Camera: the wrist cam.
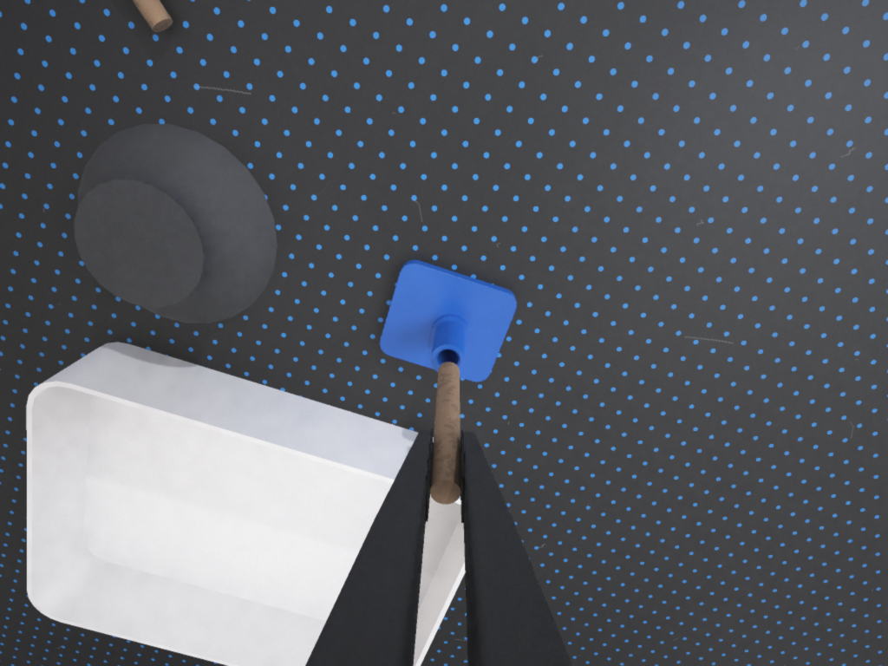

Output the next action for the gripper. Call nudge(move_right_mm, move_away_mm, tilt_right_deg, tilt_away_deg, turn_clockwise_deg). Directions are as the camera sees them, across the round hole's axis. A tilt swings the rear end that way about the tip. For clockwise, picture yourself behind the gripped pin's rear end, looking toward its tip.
nudge(-0.9, -0.7, -2, -1, 0)
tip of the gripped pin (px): (448, 371)
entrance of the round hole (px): (447, 360)
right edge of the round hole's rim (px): (458, 361)
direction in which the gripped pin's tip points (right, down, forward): [0.02, -0.41, 0.91]
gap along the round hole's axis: 0.9 cm
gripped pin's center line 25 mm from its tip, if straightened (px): (445, 403)
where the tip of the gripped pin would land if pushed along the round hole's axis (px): (449, 361)
